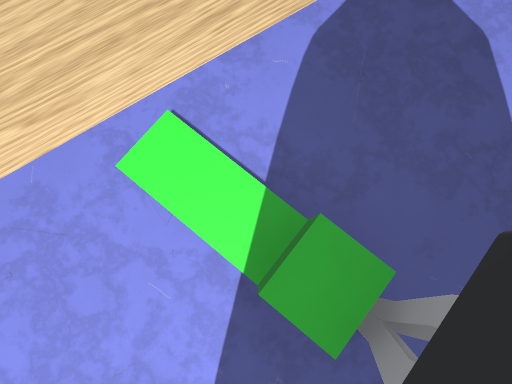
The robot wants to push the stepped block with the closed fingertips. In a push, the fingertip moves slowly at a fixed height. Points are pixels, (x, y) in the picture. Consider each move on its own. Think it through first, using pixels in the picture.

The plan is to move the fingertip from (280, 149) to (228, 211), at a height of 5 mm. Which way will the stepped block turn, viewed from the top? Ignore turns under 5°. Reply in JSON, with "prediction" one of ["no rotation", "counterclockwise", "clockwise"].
Center of mass: (268, 239)
Looking along the push, its line passes 30 mm right of the center of mass.
Pushing on the right turns it counterclockwise.
Answer: {"prediction": "counterclockwise"}

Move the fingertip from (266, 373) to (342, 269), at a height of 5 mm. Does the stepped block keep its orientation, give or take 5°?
Center of mass: (268, 239)
Looking along the push, its line passes 46 mm right of the center of mass.
Pushing on the right turns it counterclockwise.
Answer: No.

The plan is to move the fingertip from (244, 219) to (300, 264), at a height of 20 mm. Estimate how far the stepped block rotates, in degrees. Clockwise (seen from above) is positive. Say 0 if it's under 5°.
Center of mass: (268, 239)
The line of the push goes through the center of mass.
That leaves almost no lever to turn it.
Answer: 0

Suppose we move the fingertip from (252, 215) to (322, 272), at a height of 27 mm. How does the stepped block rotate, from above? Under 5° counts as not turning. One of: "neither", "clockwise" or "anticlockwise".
Center of mass: (268, 239)
Looking along the push, its line passes 4 mm left of the center of mass.
That leaves almost no lever to turn it.
Answer: neither

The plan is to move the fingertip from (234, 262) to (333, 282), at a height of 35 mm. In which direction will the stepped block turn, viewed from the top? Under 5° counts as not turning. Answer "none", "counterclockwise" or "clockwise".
Center of mass: (268, 239)
Looking along the push, its line passes 15 mm right of the center of mass.
Pushing on the right turns it counterclockwise.
Answer: counterclockwise
